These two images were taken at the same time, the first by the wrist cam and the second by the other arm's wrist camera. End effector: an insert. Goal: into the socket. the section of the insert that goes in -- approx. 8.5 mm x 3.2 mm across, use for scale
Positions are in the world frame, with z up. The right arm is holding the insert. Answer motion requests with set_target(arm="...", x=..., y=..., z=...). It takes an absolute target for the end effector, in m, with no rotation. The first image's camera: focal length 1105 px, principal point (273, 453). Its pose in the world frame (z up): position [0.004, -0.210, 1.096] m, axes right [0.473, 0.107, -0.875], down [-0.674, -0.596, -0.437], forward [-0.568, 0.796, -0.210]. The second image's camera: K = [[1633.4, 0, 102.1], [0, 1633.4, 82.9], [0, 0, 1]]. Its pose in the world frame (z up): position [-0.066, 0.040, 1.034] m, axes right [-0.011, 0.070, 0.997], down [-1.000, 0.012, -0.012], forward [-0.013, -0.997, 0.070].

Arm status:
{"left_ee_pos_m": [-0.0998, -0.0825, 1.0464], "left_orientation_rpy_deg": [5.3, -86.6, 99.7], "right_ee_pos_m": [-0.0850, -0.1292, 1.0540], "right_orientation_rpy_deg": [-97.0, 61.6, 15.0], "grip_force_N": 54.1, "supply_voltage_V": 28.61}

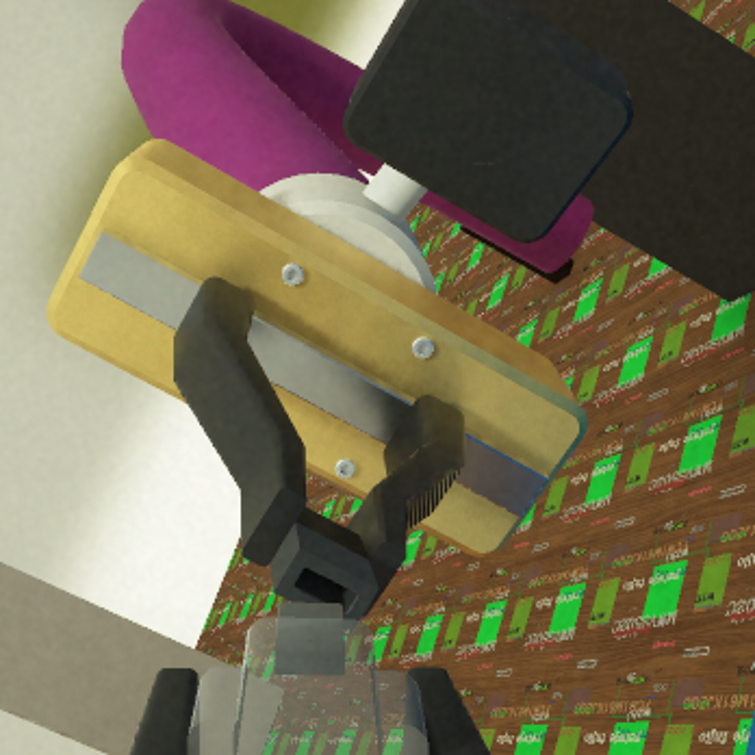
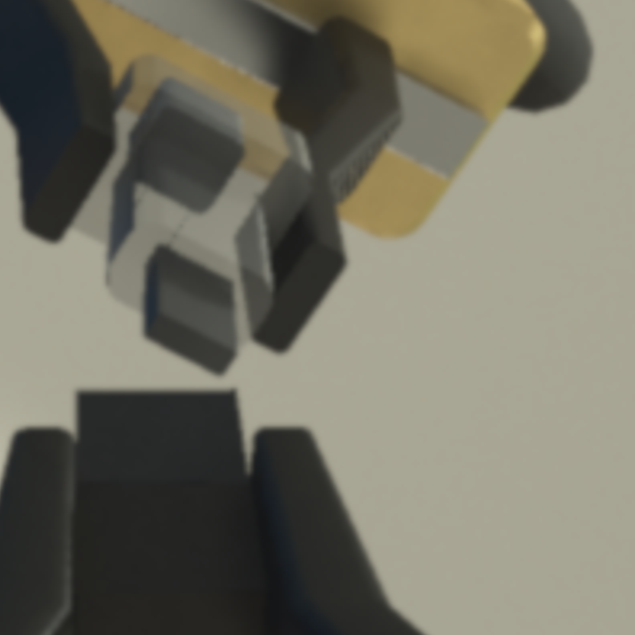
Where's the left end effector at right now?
[-0.0998, -0.0825, 1.0464]
